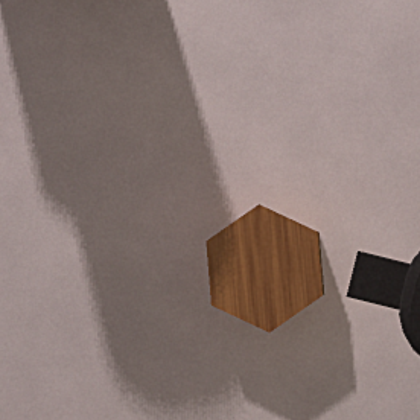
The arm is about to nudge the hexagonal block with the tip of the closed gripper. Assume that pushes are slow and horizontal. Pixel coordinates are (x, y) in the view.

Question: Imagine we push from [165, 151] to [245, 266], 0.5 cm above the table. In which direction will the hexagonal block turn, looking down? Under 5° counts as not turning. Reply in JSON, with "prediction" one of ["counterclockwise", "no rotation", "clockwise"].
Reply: {"prediction": "counterclockwise"}
